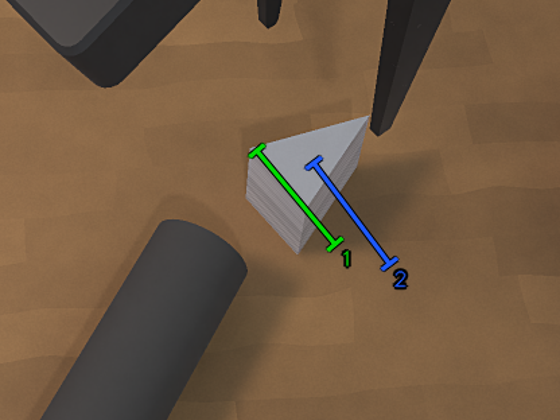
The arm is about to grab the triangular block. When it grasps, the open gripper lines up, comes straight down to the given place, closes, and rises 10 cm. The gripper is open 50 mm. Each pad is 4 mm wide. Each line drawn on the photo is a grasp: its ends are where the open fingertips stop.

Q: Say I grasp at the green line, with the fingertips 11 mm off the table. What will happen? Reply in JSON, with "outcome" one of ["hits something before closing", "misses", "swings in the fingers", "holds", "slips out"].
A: {"outcome": "holds"}
